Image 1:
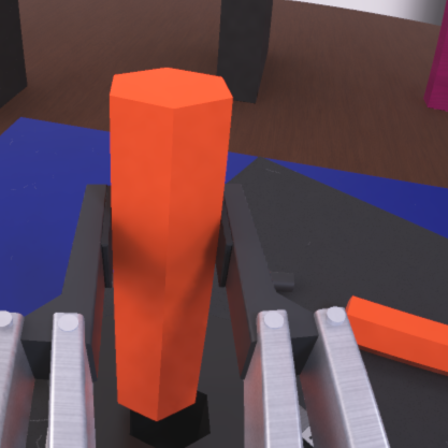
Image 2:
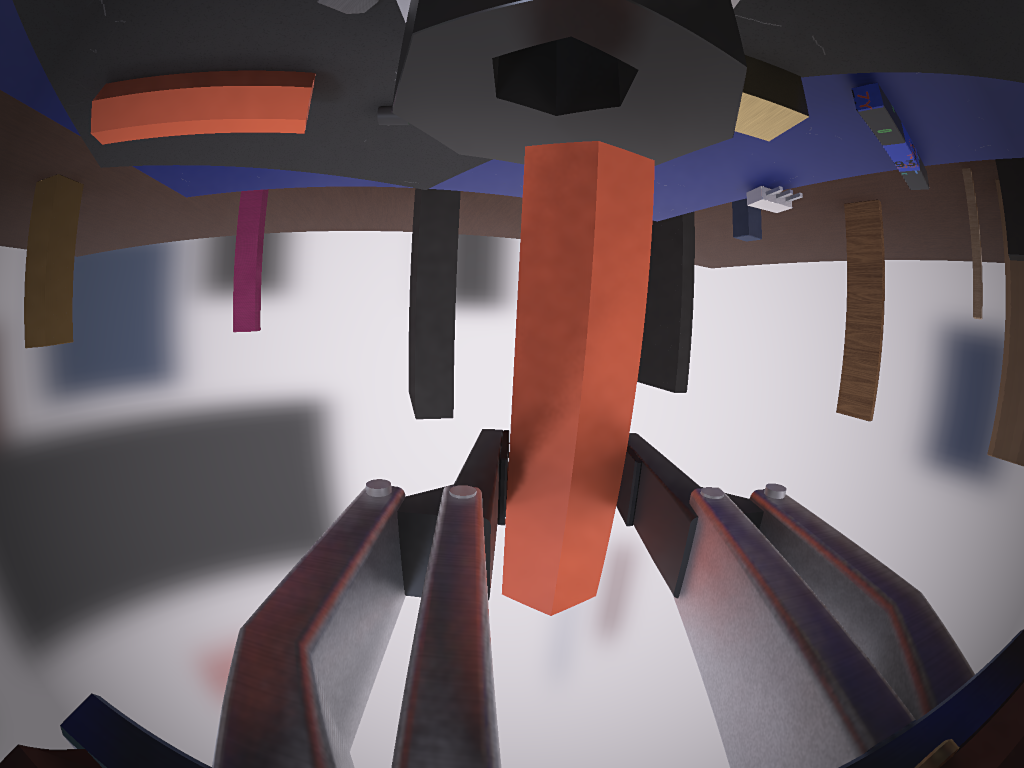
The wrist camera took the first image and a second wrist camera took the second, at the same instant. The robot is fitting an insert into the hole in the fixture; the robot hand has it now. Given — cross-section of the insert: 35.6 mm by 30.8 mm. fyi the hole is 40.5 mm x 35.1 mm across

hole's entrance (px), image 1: (169, 415)
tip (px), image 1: (156, 386)
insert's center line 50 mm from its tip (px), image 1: (160, 302)
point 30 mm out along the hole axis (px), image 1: (172, 384)
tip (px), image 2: (585, 161)
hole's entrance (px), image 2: (562, 82)
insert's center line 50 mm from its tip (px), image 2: (573, 352)
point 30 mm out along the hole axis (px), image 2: (561, 183)
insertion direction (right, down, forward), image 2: [0.04, -0.99, -0.16]
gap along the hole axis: 22.0 mm
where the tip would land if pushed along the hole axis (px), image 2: (585, 90)
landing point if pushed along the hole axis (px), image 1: (155, 408)

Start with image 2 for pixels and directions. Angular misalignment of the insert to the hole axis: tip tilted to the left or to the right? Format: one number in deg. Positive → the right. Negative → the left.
2

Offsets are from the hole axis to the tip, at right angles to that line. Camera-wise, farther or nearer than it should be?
Farther

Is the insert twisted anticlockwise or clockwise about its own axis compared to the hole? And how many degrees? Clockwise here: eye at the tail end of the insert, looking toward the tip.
0 degrees

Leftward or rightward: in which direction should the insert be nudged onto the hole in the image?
Leftward

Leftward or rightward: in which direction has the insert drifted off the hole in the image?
Rightward

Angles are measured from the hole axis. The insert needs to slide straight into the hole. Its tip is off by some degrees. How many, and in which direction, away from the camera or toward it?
7 degrees, toward the camera.
